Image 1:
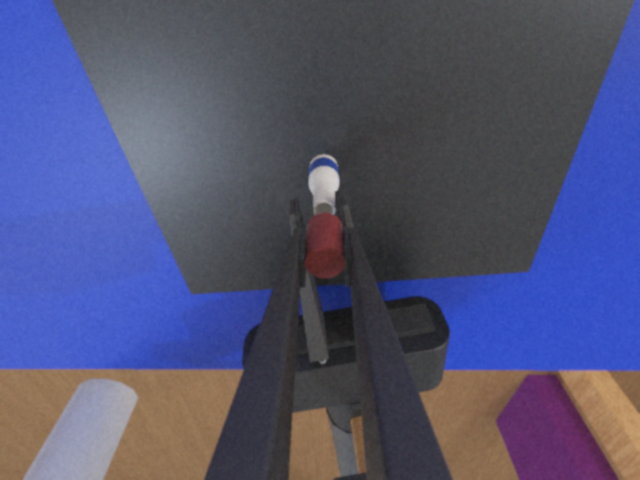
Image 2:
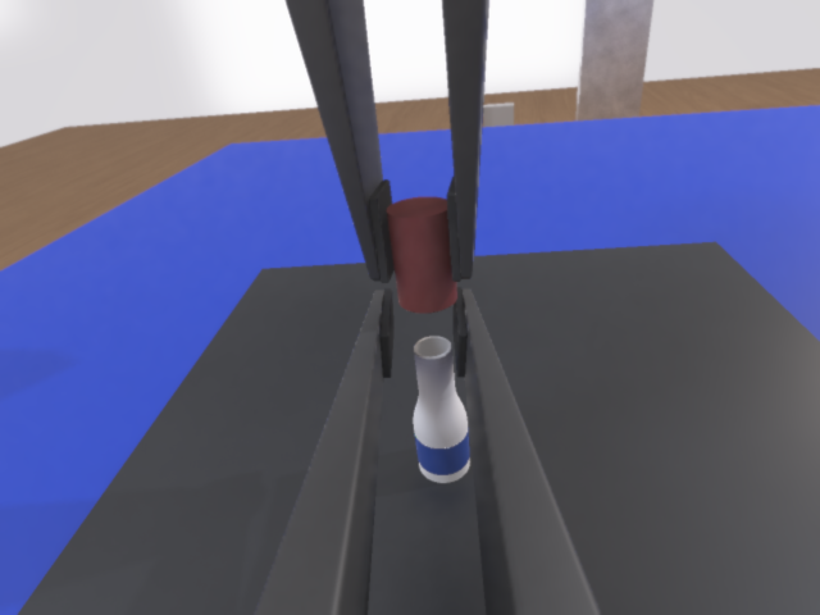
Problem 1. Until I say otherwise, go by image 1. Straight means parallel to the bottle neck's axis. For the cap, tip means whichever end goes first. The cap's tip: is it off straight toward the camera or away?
Away, by 2°.
